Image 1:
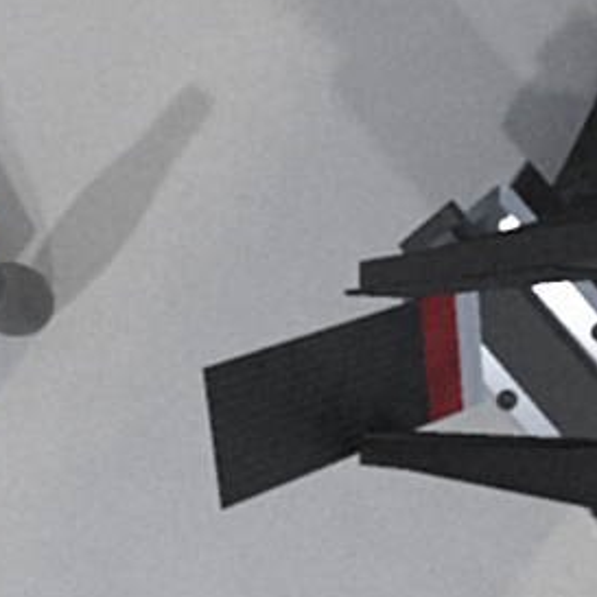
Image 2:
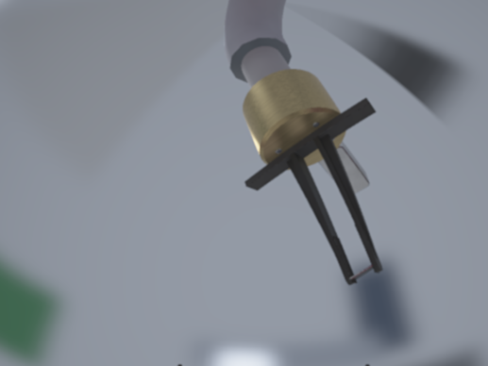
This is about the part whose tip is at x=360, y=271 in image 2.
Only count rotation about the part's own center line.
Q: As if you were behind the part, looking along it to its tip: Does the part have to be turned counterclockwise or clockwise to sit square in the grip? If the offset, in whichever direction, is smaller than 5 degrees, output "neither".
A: Counterclockwise
